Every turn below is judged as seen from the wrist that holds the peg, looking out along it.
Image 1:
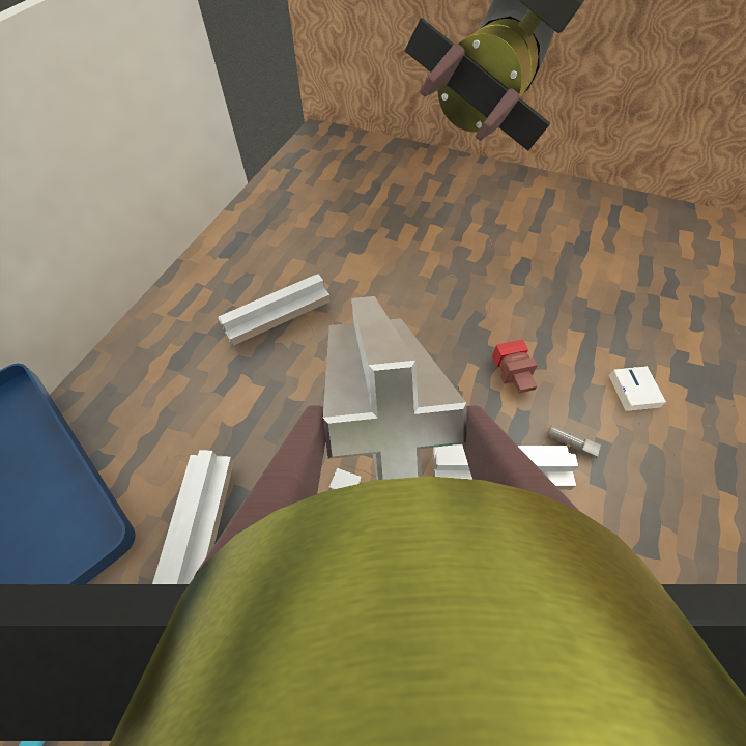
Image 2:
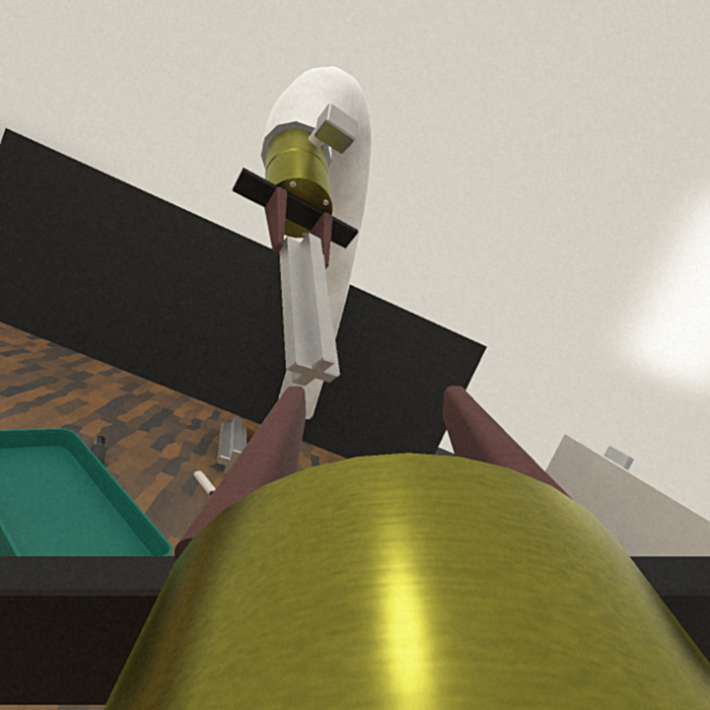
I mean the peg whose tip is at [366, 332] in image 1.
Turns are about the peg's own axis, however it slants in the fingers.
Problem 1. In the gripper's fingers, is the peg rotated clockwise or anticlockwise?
anticlockwise
